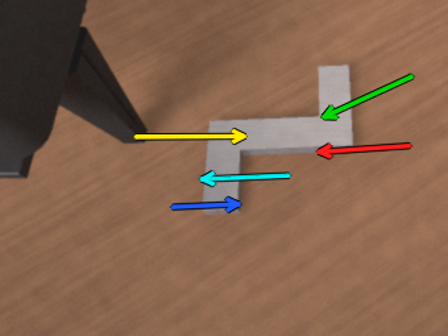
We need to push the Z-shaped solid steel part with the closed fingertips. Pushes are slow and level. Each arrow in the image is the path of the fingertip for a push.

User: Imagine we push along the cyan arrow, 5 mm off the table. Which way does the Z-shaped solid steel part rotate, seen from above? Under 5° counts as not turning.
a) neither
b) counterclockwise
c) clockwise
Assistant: c
